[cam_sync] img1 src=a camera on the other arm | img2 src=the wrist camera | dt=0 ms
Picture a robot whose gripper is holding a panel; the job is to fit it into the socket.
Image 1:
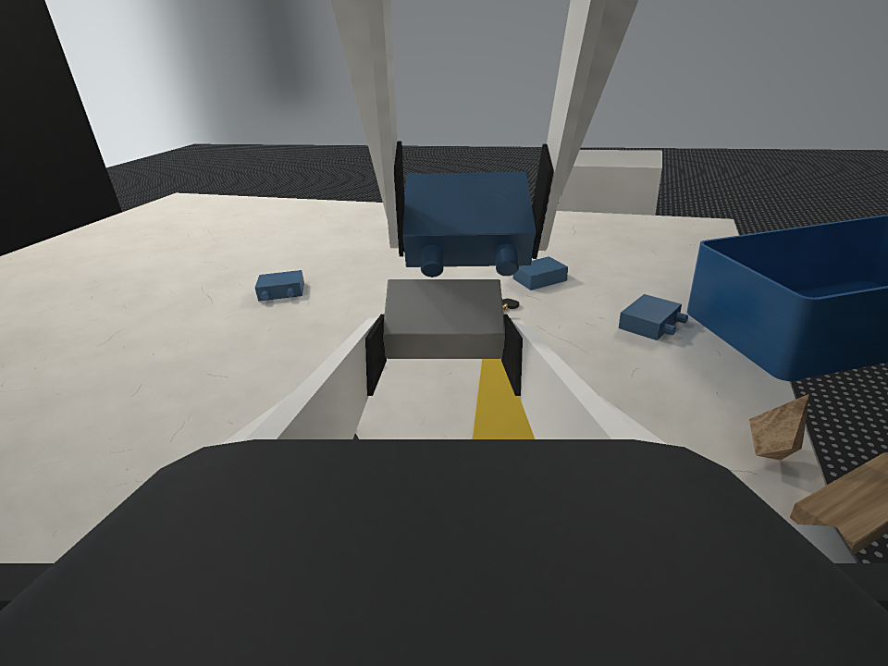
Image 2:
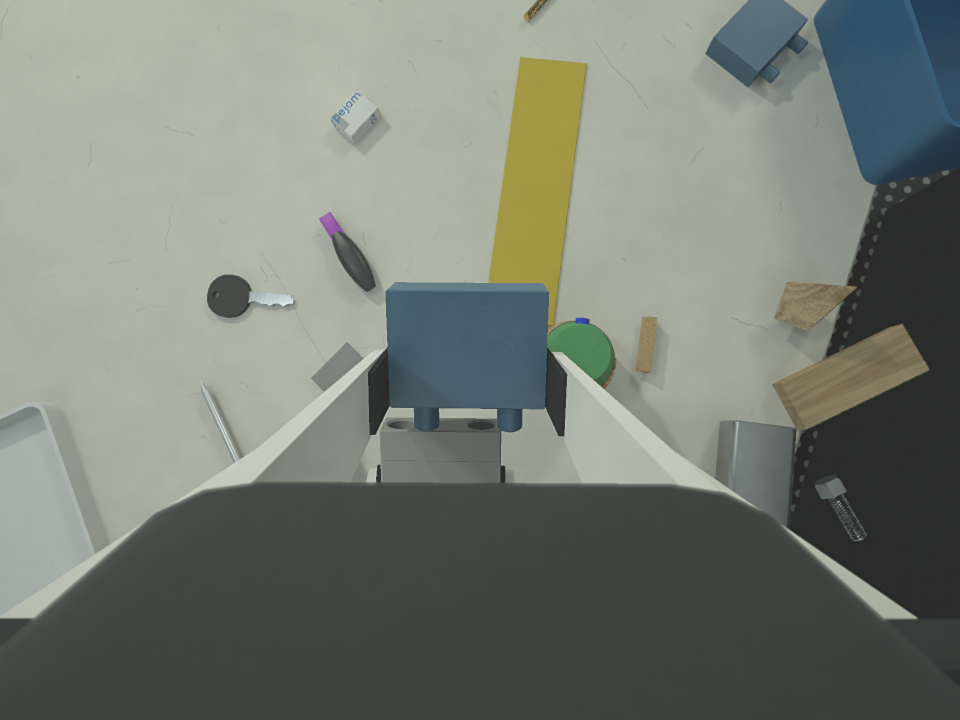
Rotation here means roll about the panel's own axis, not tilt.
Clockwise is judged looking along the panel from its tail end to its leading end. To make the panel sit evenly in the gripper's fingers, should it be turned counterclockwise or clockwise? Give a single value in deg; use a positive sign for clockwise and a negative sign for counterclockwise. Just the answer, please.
-2
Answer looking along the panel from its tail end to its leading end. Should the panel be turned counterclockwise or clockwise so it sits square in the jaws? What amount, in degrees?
counterclockwise, 2°
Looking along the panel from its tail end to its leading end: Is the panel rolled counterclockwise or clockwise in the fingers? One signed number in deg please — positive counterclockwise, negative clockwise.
-2
